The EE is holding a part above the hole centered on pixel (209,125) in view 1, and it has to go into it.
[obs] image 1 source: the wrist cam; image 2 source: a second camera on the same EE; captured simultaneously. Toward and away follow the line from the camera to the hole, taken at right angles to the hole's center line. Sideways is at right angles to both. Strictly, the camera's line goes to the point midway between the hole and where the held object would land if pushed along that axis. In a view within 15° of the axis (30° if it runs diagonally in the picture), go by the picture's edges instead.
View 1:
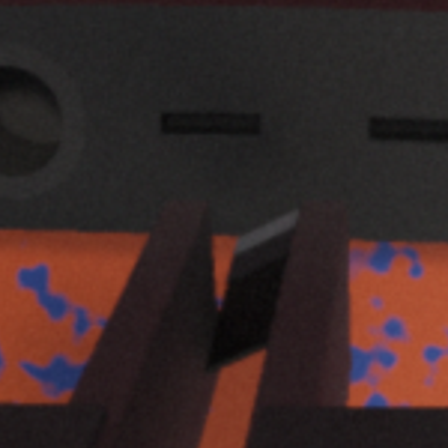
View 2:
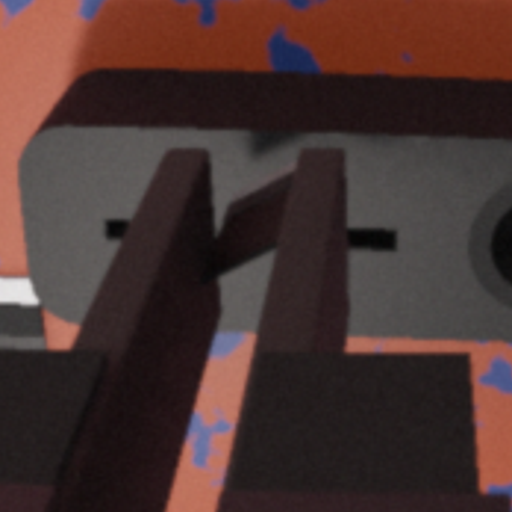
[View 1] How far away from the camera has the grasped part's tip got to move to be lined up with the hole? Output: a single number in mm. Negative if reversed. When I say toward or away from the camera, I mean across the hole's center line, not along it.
-6

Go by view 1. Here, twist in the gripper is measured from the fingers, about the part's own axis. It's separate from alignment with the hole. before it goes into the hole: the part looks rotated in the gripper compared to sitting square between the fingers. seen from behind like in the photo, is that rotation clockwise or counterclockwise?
counterclockwise

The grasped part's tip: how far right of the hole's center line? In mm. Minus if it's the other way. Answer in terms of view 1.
+12

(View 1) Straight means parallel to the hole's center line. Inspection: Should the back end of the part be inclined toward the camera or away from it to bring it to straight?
The back end should be inclined 6.5° toward the camera.

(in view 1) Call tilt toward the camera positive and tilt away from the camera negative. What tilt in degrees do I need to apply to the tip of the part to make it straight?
-6.5°

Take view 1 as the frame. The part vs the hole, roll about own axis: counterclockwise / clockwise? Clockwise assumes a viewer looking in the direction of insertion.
counterclockwise

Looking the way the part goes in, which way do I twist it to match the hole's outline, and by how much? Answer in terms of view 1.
Clockwise, 29.6°
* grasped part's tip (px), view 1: (277, 224)
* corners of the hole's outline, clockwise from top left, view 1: (160, 113), (259, 115), (259, 136), (160, 134)
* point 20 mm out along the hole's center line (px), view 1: (179, 180)
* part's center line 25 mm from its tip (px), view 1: (251, 343)
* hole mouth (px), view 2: (347, 238)
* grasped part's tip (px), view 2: (274, 177)
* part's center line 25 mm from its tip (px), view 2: (247, 253)
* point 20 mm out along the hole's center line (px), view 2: (338, 321)
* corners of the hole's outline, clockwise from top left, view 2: (300, 227), (395, 231), (394, 249), (300, 246)
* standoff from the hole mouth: 5 mm
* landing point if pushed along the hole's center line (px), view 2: (278, 160)
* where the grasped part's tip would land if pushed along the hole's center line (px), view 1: (282, 209)

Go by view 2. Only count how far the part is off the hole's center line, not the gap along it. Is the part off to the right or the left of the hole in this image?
The left

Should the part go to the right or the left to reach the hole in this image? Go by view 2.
The right

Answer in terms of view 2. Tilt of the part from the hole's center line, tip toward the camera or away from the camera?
away

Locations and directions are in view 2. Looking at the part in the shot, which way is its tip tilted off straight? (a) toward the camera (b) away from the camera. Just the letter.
b
